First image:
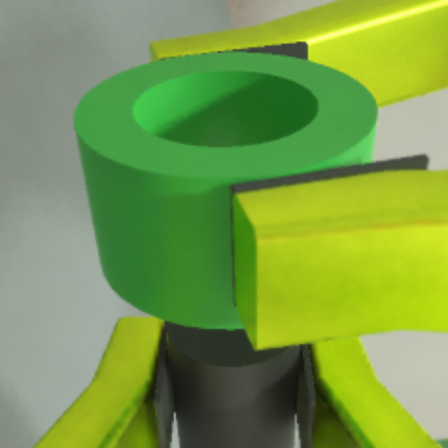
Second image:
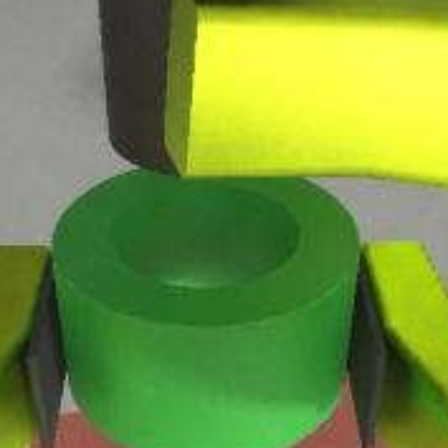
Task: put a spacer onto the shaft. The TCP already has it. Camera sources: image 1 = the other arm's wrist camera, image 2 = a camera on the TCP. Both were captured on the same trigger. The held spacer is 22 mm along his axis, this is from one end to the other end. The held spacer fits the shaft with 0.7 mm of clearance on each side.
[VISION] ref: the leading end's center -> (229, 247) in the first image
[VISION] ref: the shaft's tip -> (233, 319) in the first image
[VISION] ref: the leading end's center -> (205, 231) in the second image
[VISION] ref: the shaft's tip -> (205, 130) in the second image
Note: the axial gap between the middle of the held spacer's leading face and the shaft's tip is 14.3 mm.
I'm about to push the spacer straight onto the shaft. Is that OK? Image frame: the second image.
Yes. It's lined up and straight, so guide it straight on.
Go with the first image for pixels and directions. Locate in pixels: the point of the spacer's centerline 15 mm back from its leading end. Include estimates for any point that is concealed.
(227, 154)
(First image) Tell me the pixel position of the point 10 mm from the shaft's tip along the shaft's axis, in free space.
(231, 270)
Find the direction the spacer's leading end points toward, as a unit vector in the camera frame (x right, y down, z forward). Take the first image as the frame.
[0.02, 0.73, 0.68]
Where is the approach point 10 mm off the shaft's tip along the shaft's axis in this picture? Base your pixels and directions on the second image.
(205, 203)
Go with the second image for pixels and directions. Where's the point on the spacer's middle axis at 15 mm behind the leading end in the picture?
(205, 323)
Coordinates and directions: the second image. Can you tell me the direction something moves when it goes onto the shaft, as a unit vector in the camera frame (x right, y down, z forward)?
[-0.02, -0.80, -0.60]
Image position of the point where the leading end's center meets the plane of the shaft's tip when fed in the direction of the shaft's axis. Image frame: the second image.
(204, 129)
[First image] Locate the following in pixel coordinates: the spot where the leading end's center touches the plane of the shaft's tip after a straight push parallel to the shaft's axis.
(232, 319)
